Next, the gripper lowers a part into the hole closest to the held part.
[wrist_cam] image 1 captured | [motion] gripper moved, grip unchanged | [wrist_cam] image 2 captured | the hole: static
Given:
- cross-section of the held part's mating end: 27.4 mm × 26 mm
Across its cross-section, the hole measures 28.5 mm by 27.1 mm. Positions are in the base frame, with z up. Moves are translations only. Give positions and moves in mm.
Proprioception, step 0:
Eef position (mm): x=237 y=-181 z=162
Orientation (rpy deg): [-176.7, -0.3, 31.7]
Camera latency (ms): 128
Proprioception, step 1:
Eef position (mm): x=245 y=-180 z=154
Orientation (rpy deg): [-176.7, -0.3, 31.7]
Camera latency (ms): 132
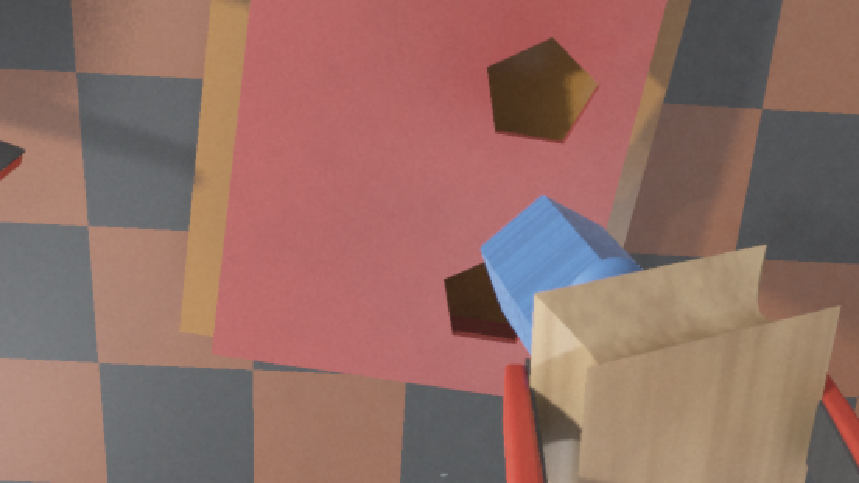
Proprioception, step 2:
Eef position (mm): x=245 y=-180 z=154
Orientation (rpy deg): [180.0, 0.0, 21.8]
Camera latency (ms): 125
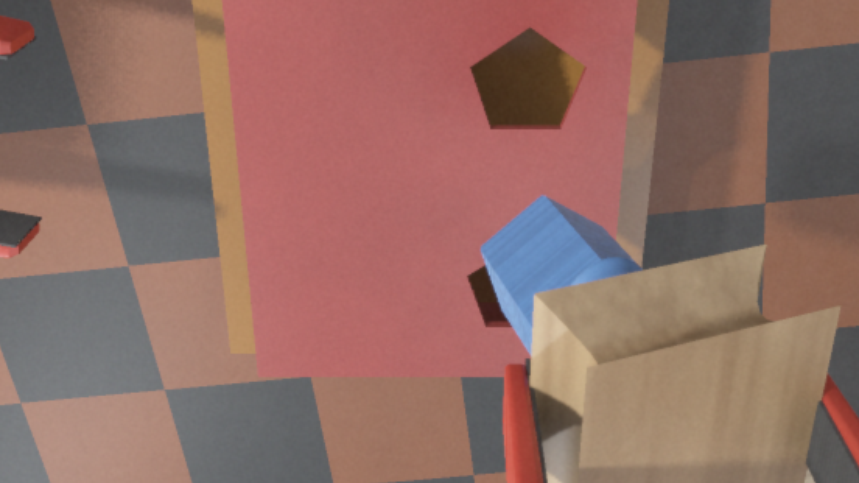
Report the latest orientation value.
[180.0, 0.0, 21.8]

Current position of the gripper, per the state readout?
x=245 y=-180 z=154

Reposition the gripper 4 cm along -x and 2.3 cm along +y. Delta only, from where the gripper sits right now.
x=-40 y=23 z=0
